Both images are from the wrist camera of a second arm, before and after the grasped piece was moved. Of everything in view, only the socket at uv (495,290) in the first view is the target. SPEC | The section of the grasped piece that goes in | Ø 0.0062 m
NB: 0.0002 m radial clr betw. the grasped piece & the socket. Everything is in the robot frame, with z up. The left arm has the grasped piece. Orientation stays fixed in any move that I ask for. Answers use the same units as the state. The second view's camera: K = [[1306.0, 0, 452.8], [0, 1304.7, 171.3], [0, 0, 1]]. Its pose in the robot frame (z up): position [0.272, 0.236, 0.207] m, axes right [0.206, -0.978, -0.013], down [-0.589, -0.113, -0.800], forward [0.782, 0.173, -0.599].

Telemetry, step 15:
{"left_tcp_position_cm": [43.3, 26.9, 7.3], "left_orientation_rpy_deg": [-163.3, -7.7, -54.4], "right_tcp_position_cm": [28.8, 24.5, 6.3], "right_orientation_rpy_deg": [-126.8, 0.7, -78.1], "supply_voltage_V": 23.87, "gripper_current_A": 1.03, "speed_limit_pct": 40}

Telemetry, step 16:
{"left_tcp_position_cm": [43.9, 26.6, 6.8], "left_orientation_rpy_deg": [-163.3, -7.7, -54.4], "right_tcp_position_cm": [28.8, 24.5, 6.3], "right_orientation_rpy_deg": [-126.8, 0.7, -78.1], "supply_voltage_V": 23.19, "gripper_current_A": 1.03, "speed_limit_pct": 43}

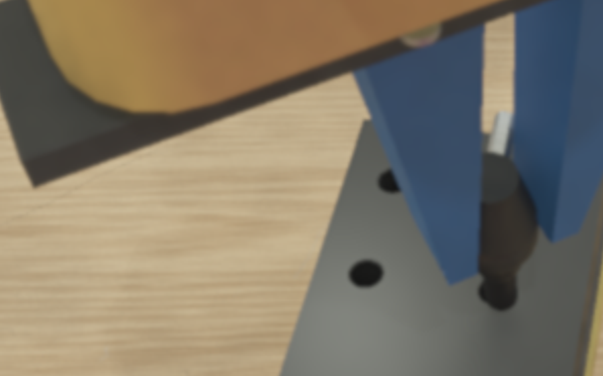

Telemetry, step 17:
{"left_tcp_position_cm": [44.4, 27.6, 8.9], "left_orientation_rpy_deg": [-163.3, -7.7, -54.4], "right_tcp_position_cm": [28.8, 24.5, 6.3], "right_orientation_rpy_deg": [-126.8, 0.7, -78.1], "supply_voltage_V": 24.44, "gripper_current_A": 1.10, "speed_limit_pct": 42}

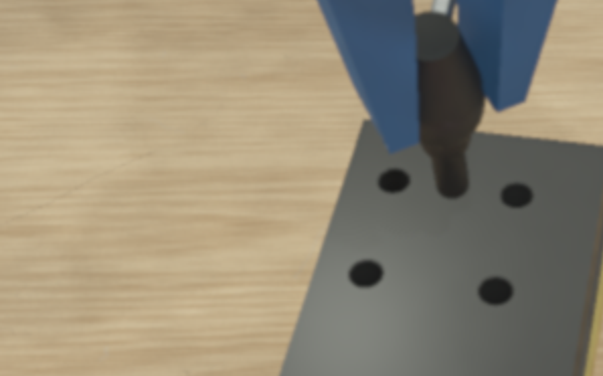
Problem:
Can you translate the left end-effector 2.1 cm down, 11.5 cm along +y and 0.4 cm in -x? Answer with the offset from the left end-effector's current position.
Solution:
[-0.4, 11.5, -2.1]
